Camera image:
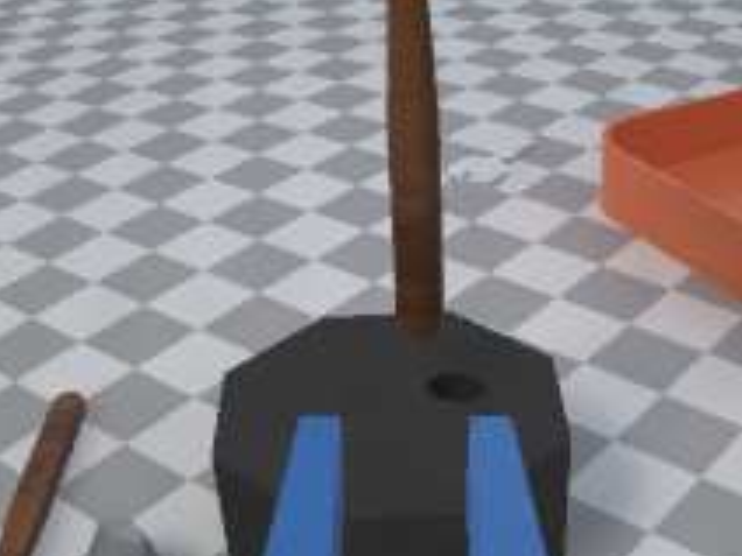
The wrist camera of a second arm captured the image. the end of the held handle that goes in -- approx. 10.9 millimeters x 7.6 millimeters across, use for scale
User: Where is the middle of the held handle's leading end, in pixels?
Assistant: (421, 331)
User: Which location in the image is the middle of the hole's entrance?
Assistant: (456, 387)
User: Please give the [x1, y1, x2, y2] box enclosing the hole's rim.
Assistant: [426, 372, 486, 401]
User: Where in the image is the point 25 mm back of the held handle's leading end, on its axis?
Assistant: (417, 231)
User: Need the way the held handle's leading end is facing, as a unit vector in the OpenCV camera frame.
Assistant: [0.04, 0.78, 0.63]
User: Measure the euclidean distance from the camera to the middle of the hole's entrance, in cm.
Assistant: 28.3 cm
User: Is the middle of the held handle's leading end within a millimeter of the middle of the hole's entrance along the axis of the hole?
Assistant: No
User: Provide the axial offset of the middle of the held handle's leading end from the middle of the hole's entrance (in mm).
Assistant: 16.3
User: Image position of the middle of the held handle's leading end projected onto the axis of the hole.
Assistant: (455, 326)
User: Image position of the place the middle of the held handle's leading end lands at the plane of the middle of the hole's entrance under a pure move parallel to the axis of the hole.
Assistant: (423, 391)
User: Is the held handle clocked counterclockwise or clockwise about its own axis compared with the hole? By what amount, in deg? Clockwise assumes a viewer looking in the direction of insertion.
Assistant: Unclear from this view: probably between 20 deg clockwise and 11 deg counterclockwise. A closer look or another angle would help.
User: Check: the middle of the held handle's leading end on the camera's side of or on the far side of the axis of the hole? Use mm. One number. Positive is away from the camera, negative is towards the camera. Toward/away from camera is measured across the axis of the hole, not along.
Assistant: -1.5
